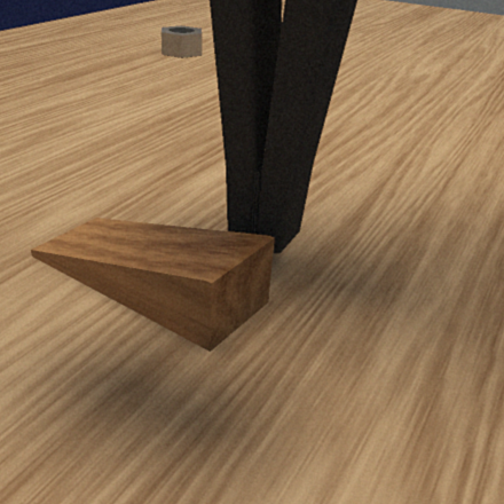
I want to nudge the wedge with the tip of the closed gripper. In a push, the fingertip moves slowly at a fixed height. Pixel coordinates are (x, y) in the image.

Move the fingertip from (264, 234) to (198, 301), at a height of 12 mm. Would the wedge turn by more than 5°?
Yes.
